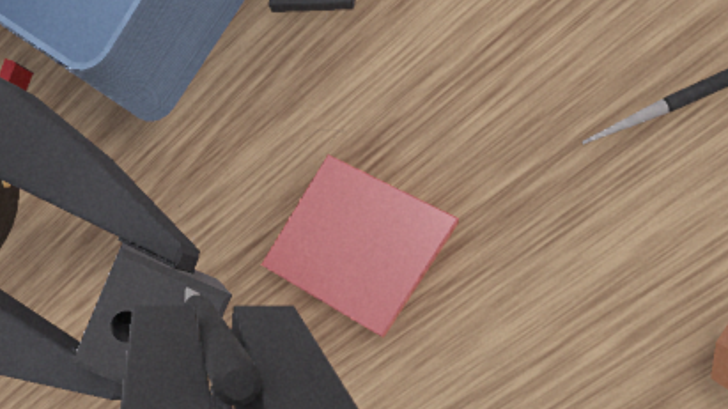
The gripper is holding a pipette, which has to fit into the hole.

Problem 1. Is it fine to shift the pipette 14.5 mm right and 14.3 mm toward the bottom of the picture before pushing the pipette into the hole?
Not yet. That move goes the wrong way. Move the pipette 14.5 mm left and 14.3 mm toward the bottom of the picture. Then slide it straight in.
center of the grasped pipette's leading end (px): x=187, y=289
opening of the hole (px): x=126, y=326
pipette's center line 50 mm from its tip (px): x=211, y=334
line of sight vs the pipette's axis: 9°
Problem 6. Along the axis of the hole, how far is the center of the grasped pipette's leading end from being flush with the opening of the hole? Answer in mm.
Unclear when looking along the axis: about 16 to 35 mm. A side view would settle it.
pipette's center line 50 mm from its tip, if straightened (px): x=211, y=336
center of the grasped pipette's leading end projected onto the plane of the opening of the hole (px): x=180, y=274
